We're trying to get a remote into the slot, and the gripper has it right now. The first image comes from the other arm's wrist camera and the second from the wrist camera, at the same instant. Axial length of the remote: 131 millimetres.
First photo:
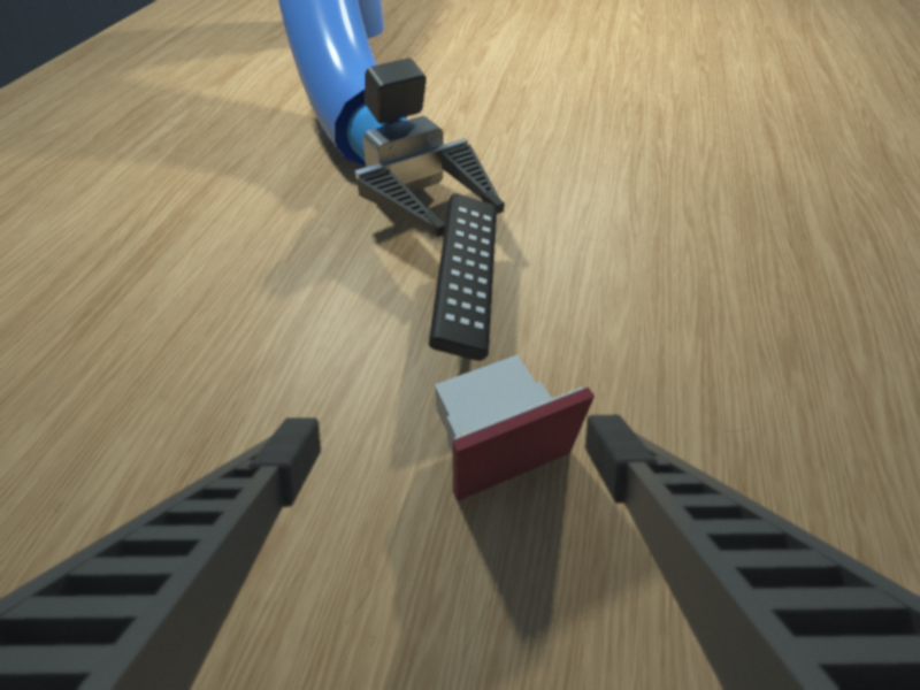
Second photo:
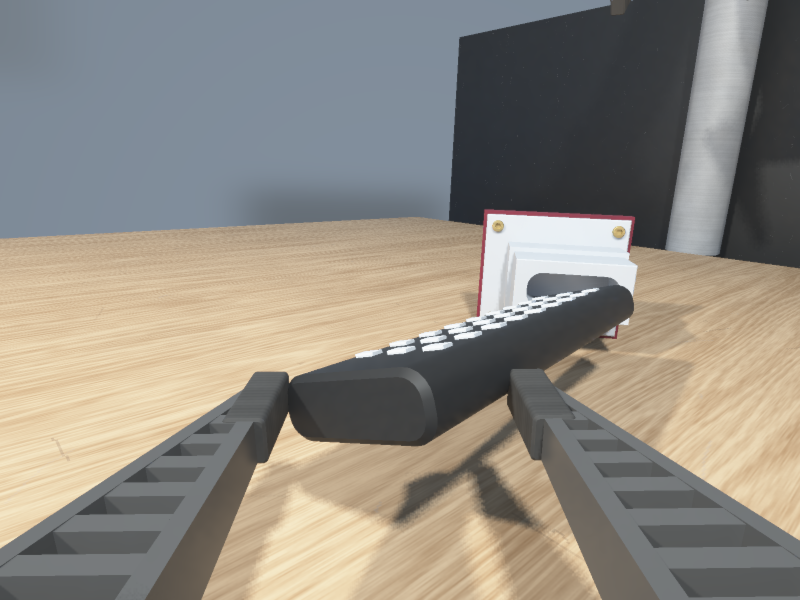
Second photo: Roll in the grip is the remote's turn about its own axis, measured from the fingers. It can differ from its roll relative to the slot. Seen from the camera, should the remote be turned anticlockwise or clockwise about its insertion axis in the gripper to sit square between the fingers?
Clockwise
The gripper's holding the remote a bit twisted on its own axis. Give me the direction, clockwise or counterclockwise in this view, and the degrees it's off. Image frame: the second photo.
Counterclockwise, 13°
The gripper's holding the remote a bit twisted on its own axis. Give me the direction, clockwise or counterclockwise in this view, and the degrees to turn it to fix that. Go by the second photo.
Clockwise, 13°
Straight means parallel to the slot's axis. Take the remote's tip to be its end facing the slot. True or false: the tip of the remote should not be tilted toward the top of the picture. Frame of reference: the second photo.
False
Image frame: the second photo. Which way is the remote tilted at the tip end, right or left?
Right
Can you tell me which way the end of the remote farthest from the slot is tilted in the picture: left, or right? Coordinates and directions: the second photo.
Left
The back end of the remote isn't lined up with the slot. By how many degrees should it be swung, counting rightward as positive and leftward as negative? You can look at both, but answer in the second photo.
+28°
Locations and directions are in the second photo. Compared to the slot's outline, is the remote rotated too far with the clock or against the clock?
against
